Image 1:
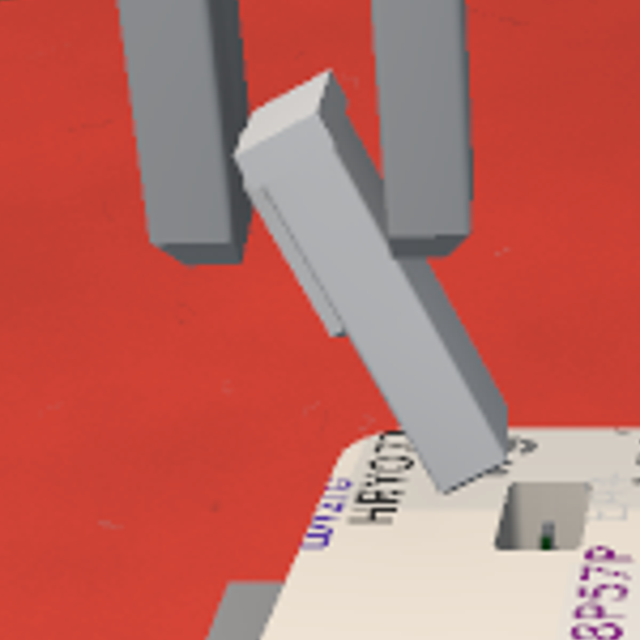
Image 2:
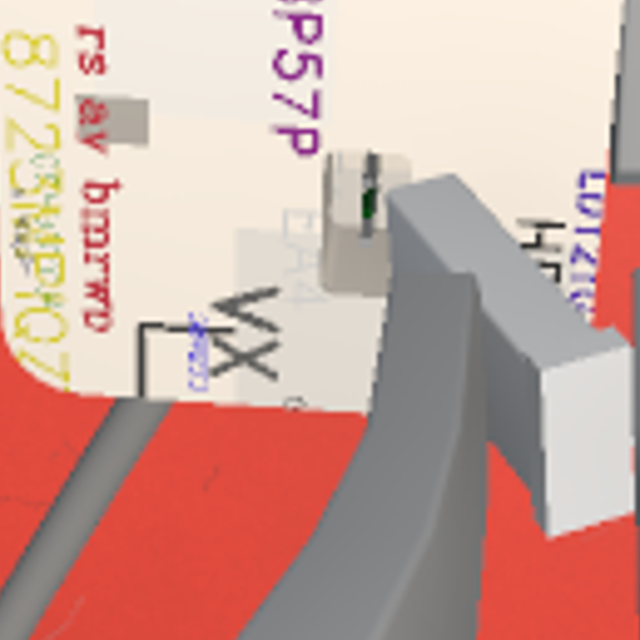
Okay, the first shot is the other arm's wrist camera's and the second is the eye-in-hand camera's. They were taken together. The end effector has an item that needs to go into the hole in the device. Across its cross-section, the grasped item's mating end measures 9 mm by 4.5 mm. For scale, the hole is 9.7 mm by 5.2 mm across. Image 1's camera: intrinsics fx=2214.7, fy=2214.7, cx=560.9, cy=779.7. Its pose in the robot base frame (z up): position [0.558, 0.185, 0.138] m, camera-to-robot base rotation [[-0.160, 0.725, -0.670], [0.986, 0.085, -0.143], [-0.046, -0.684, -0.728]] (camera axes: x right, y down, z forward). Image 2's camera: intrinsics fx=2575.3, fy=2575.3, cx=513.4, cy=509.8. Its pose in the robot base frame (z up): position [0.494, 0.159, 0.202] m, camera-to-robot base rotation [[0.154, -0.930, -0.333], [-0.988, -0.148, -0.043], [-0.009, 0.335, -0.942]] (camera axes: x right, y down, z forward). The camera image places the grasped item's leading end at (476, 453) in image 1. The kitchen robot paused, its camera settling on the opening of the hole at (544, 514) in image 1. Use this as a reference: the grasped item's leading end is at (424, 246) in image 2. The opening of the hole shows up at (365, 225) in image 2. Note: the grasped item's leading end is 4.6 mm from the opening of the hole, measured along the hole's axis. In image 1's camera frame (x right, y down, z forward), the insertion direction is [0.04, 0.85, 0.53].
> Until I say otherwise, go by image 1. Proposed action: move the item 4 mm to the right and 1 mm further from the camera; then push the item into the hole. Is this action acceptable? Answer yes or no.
No. Swing the item's back end 24.9° to the right and 3.0° nearer to the camera, pivoting on its tip. Turn it 7.1° clockwise, as seen from its back end. Then make that move, and slide it straight in.
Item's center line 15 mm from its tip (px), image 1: (348, 225)
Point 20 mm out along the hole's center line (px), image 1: (529, 183)
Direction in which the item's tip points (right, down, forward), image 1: [0.46, 0.77, 0.44]
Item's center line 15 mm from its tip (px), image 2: (532, 375)
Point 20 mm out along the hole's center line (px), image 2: (341, 405)
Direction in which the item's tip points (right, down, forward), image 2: [-0.41, -0.53, 0.74]
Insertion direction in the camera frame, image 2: [0.02, -0.57, 0.82]
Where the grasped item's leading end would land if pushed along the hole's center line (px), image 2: (428, 209)
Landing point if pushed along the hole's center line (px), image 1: (481, 524)
